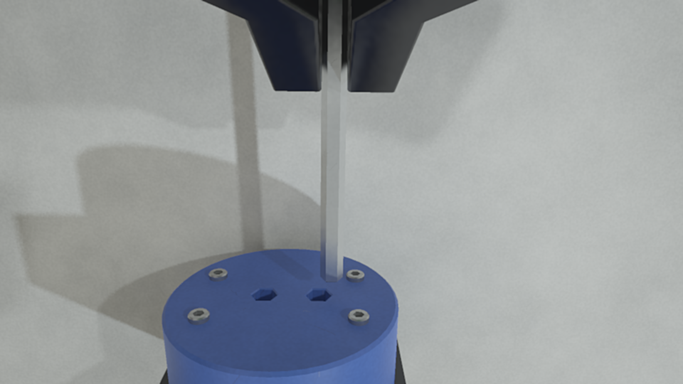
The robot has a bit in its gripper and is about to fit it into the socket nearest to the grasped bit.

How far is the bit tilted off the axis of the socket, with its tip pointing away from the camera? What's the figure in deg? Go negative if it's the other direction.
1
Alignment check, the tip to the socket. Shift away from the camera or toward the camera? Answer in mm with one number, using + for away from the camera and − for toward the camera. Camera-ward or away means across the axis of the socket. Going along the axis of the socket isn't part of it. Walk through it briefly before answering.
Tip at [331, 277], socket at [318, 294]
Gap along the axis ≈ 4.6 mm
Pushed straight in, it lands at [331, 294]
Its miss has a component of 0.3 px toward the camera
Scale that way ≈ 2.15 px/mm
Offset = 0.3 / 2.15 = 0.1 mm
=> 0.1
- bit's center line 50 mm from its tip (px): [334, 62]
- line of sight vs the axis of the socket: 59°
